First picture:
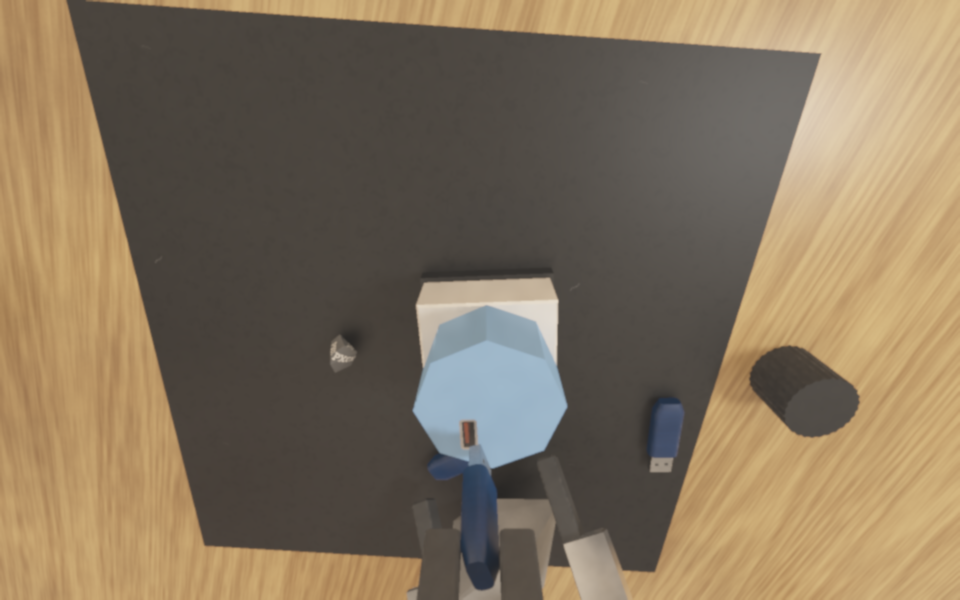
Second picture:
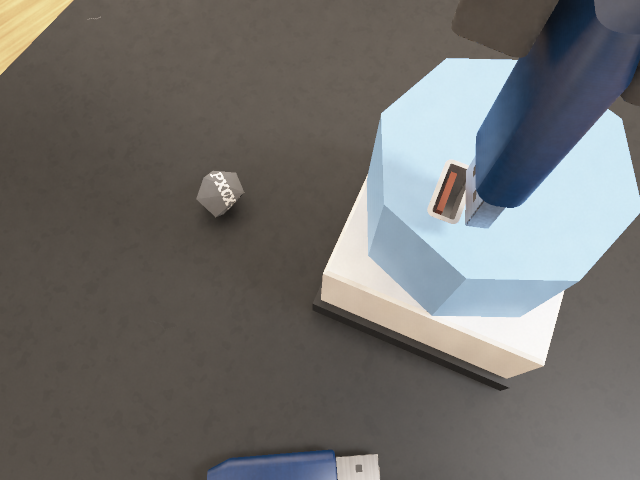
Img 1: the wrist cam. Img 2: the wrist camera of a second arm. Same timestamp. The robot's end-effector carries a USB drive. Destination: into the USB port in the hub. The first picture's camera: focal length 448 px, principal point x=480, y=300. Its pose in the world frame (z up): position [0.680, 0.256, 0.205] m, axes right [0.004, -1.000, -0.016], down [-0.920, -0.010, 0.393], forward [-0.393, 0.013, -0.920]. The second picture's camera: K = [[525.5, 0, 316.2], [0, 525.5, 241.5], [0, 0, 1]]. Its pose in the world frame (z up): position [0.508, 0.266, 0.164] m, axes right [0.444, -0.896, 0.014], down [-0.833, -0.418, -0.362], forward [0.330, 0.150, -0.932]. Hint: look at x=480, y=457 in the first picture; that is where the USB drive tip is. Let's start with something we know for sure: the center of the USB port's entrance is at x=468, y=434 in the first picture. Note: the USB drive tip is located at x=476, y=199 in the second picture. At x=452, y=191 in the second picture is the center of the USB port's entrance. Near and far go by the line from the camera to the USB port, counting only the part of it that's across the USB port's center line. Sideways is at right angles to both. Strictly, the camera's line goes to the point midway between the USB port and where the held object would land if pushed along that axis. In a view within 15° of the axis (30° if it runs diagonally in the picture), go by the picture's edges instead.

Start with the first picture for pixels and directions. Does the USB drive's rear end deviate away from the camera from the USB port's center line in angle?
no
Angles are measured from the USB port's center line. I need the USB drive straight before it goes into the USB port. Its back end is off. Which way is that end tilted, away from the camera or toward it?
Toward the camera.
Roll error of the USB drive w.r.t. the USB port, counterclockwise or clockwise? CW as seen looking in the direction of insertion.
counterclockwise
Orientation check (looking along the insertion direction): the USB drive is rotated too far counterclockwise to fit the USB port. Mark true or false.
True
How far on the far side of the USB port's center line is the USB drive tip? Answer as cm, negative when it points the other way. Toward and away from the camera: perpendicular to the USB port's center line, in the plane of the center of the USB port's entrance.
0.39
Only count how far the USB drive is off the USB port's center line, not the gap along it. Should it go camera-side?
Yes.
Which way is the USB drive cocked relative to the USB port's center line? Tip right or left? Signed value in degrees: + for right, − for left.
-1
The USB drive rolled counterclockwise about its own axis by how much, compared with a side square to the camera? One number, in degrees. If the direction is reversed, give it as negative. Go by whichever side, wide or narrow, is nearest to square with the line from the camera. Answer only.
19
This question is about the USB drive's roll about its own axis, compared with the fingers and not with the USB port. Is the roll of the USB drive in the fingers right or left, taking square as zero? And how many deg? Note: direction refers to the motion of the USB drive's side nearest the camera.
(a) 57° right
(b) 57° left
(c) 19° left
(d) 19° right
c
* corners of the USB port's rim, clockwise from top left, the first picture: x=461, y=421, x=474, y=421, x=475, y=447, x=463, y=447
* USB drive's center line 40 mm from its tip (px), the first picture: x=480, y=552
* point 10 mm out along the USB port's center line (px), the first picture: x=467, y=453
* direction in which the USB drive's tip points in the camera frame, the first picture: [0.00, -0.36, 0.93]
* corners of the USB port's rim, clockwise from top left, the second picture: x=450, y=163, x=472, y=171, x=454, y=220, x=431, y=211
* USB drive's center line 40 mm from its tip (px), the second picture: x=586, y=44
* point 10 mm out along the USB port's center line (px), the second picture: x=465, y=167
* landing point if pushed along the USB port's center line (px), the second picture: x=465, y=216
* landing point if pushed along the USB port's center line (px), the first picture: x=480, y=443
